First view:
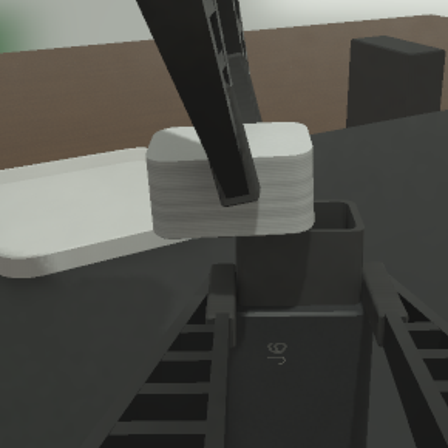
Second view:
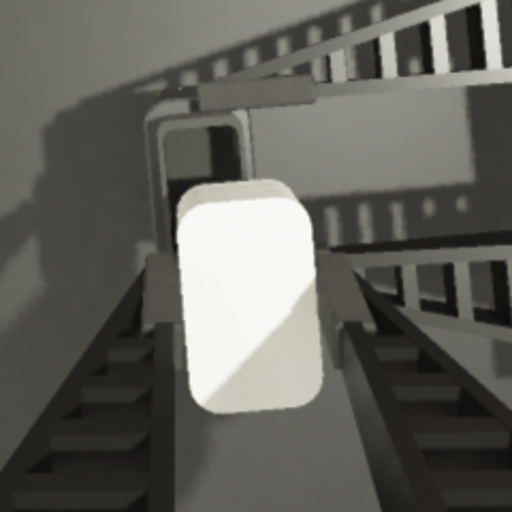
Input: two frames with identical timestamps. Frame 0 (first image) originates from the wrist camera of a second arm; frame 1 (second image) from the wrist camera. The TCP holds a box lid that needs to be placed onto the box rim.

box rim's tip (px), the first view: (297, 215)
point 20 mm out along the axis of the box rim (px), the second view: (210, 215)
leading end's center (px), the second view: (242, 275)
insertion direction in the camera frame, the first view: [0.01, 0.96, 0.29]
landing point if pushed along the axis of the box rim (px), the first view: (234, 226)
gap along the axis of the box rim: 3 mm
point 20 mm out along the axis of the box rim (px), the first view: (299, 127)
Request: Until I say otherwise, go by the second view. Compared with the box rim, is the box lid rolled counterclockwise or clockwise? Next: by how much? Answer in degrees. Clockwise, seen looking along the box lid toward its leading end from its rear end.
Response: clockwise, 0.3°
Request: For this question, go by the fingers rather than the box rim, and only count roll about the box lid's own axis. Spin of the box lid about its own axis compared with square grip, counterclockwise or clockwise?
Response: counterclockwise
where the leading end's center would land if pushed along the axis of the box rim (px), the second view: (240, 271)
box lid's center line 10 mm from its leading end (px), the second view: (247, 293)
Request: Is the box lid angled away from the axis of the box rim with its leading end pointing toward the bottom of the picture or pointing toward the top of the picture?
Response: up
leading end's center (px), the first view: (233, 214)
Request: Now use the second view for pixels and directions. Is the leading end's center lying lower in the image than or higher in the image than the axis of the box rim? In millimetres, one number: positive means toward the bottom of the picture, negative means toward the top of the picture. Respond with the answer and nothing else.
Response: 13
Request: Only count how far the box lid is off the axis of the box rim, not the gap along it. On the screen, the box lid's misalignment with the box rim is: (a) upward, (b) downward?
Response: (b) downward
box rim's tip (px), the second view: (205, 194)
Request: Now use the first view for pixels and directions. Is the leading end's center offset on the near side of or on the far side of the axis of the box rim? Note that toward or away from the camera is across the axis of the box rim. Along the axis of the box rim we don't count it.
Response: near side
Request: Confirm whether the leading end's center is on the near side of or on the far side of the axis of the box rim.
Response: near side
